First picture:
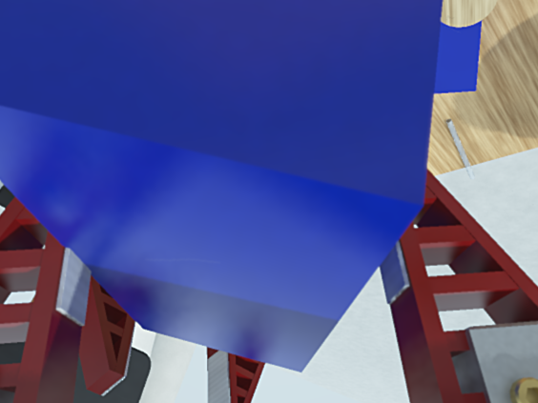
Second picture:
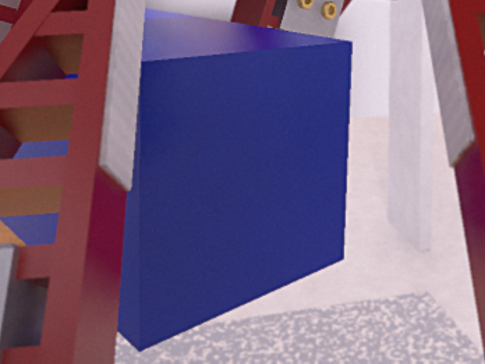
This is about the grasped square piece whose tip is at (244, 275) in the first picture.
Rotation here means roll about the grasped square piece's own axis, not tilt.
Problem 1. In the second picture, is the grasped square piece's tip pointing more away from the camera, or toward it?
toward
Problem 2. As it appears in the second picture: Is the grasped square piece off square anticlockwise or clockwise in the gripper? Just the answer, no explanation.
anticlockwise
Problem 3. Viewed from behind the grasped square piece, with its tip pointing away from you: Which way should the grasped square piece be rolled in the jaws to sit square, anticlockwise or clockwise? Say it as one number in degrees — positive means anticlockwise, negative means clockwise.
19
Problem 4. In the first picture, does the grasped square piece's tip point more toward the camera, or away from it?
away
